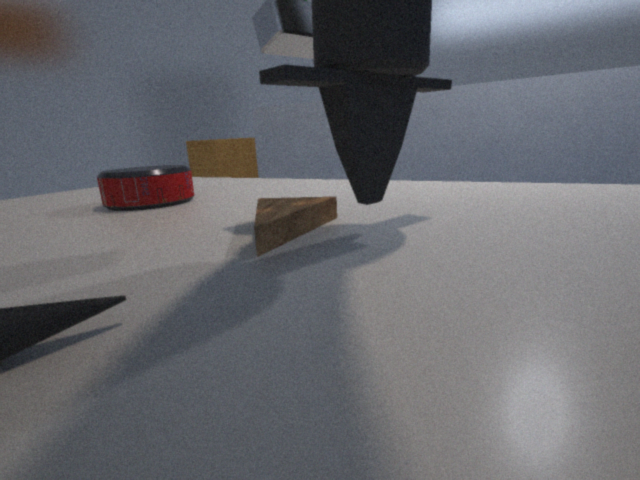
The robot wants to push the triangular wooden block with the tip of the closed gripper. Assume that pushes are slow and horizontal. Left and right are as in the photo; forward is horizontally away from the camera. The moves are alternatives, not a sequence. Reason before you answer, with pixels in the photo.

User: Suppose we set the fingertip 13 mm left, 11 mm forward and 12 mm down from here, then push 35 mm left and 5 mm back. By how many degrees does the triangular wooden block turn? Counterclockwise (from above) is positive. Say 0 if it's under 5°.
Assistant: Center of mass: [286, 216]
Path: [347, 220] to [291, 224]
Looking along the push, its line passes 10 mm left of the center of mass.
Pushing on the left turns it clockwise.
Answer: -22

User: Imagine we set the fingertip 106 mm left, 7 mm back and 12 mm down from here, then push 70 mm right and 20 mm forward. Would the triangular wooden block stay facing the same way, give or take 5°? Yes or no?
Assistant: Center of mass: [286, 216]
Path: [193, 234] to [312, 220]
Looking along the push, its line passes 7 mm right of the center of mass.
Pushing on the right turns it counterclockwise.
Answer: No

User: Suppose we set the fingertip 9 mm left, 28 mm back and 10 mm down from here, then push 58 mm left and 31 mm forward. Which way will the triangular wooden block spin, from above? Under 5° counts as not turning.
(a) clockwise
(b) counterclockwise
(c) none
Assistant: Center of mass: [286, 216]
Path: [359, 231] to [259, 223]
Looking along the push, its line passes 18 mm left of the center of mass.
Pushing on the left turns it clockwise.
Answer: a
